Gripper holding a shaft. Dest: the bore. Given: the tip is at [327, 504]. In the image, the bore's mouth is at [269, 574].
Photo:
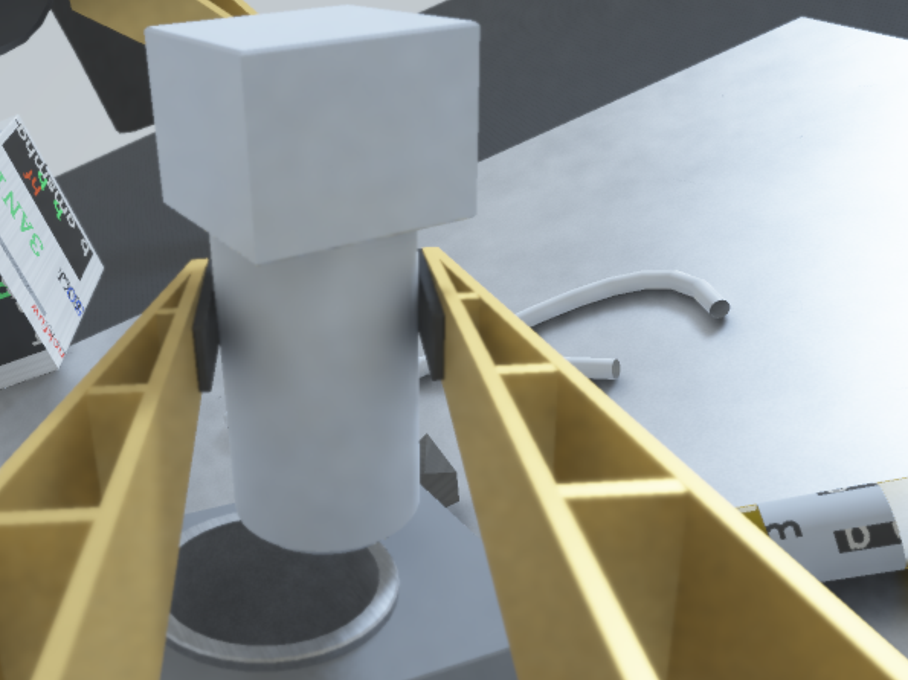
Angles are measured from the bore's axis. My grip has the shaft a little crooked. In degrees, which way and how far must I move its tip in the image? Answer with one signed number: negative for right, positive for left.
2°
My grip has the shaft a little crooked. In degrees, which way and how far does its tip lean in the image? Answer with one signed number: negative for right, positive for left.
-2°
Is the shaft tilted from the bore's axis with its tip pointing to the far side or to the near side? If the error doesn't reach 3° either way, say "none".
far side
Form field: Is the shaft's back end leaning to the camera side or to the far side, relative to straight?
The back end leans 4° to the camera side.
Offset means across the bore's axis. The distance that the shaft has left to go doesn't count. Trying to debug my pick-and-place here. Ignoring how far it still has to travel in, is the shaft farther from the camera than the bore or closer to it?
Farther
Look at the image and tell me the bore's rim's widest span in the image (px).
220 px
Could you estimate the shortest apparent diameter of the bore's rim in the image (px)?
128 px
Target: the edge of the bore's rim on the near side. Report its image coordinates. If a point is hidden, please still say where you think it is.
[267, 645]
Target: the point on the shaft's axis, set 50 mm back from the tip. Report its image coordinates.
[313, 230]
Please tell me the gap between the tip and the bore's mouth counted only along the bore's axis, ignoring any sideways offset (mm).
7 mm
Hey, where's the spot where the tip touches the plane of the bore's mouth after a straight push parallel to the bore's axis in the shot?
[328, 537]
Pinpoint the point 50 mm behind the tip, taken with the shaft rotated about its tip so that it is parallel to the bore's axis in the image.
[323, 224]
